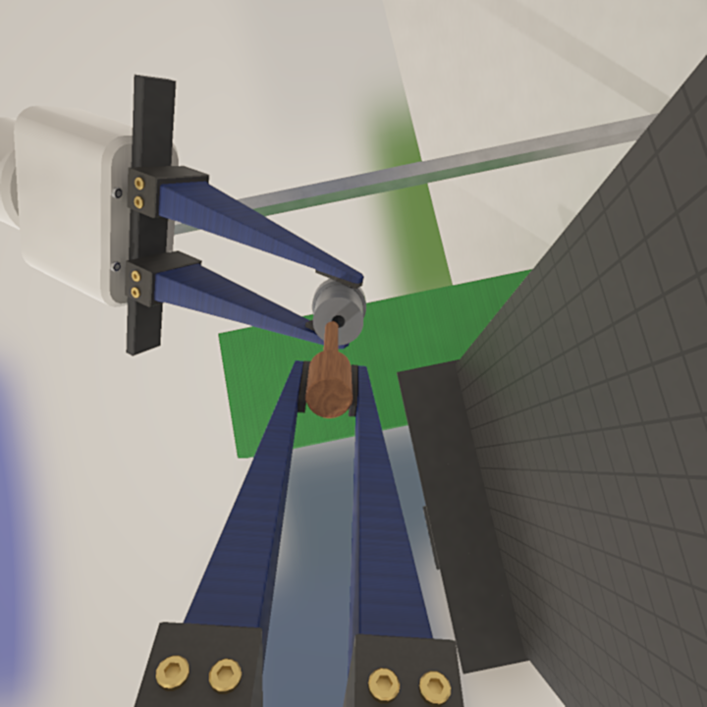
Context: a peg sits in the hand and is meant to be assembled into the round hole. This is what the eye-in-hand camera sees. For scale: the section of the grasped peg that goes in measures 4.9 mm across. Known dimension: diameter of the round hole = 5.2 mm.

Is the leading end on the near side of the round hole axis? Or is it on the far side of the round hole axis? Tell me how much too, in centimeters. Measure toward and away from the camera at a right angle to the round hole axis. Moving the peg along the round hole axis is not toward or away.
far side, 0.19 cm
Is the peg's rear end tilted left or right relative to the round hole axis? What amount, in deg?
right, 1°
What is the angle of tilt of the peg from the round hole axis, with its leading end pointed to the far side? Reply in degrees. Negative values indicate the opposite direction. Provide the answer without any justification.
0
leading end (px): (331, 327)
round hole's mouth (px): (338, 321)
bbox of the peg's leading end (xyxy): [325, 321, 338, 333]
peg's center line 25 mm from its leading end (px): (330, 354)
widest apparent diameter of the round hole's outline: 14 px
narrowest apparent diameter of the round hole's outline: 13 px
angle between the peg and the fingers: 13°
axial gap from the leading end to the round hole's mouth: 0.19 cm
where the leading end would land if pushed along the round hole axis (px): (331, 325)
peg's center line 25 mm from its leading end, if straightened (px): (329, 353)
